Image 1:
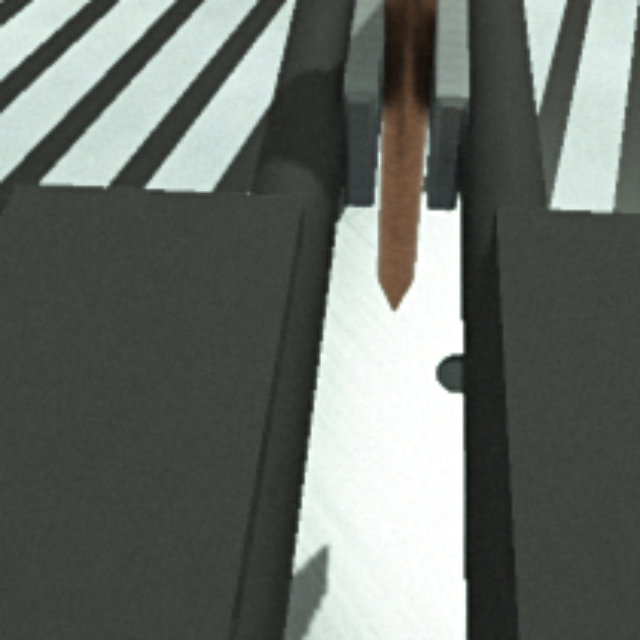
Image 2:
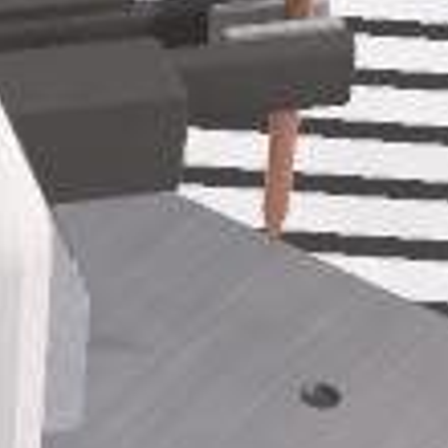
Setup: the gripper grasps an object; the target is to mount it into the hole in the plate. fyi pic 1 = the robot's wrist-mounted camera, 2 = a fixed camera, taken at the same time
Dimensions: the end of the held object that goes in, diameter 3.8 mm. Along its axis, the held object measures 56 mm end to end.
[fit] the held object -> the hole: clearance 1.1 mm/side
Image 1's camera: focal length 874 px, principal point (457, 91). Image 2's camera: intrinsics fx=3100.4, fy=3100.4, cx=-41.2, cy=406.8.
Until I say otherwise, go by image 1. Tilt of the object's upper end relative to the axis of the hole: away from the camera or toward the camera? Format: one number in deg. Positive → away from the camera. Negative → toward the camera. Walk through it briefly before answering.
If it were straight, the object would be seen about 38° from end-on
It's seen about 35° from end-on
Its upper end leans 38 - 35 = 3° toward the camera, so its bottom points away from the camera
=> -3

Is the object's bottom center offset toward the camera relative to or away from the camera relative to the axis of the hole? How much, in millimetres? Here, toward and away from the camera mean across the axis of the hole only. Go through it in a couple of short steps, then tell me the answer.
Image 1: bottom at (394, 310), hole at (459, 373)
Image 2: bottom at (271, 244), hole at (319, 395)
Let g be the gap along the axis, d the offset away from image 1's camera, and s the offset to the right in image 1
s ≈ -8.0 mm
In image 1 it looks 5.1 mm out along the axis: 0.57 g + 0.82 d + 0.05 s = 5.1
In image 2 it looks -10.6 mm across the axis (right is positive): 0.93 d + 0.36 s = -10.6
Solving: g = 21.6 mm, d = -8.3 mm
=> toward, 8.3 mm

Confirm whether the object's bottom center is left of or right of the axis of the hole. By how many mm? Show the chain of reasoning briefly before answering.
Bottom at (394, 310), hole at (459, 373)
Gap along the axis ≈ 21.3 mm
Pushed straight in, it lands at (386, 427)
Its miss has a component of 66.4 px left
Scale that way ≈ 8.34 px/mm
Offset = 66.4 / 8.34 = 8.0 mm
=> left, 8.0 mm
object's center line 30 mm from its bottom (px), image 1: (407, 83)
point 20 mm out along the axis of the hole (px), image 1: (474, 264)
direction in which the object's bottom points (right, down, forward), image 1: [-0.08, 0.76, 0.65]
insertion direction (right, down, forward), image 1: [-0.08, 0.79, 0.60]
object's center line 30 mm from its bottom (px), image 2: (291, 63)
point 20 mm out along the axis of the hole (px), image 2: (341, 283)
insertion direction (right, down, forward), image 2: [-0.08, 0.79, 0.61]
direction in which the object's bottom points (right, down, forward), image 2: [-0.03, 0.78, 0.62]
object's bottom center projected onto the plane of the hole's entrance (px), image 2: (250, 364)
